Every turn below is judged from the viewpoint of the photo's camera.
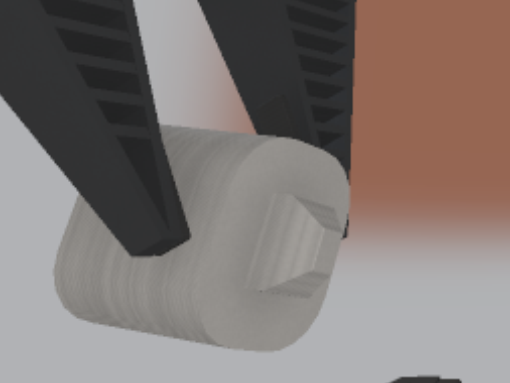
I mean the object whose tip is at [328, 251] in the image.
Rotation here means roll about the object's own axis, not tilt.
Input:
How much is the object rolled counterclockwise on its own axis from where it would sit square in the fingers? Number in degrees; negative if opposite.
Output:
-11.0
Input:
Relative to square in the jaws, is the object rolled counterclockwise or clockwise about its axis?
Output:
clockwise
